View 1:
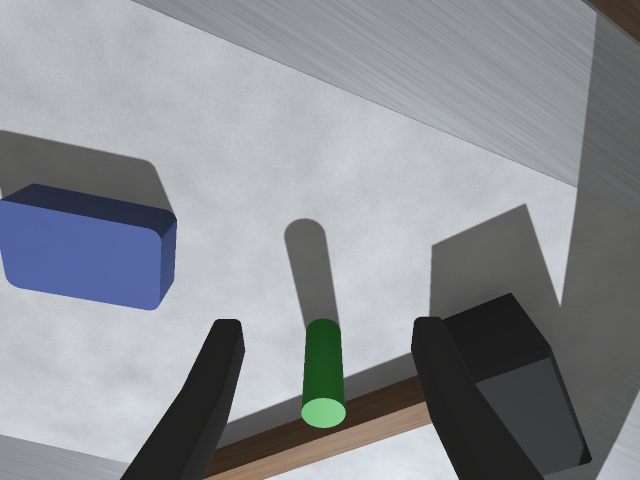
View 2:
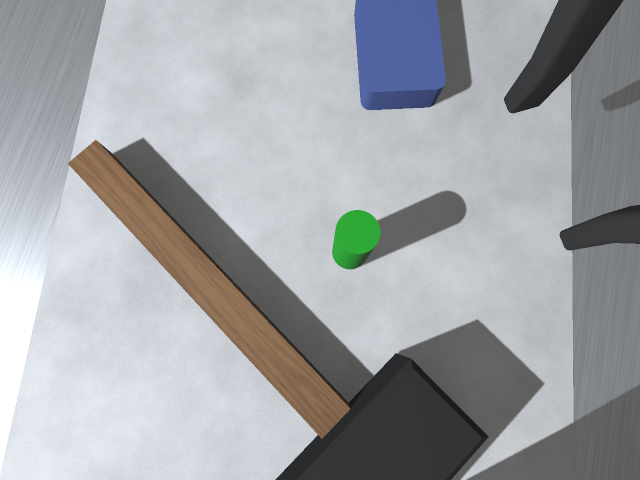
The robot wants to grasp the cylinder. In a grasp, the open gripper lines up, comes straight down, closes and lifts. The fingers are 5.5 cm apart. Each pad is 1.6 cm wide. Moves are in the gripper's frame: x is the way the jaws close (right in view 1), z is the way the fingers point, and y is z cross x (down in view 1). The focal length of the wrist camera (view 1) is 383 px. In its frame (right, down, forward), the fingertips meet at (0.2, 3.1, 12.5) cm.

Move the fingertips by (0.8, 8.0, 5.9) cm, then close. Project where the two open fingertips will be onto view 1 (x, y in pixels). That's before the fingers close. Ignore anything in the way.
(293, 373) and (391, 372)

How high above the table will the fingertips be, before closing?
3.7 cm

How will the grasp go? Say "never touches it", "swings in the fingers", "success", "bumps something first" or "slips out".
success
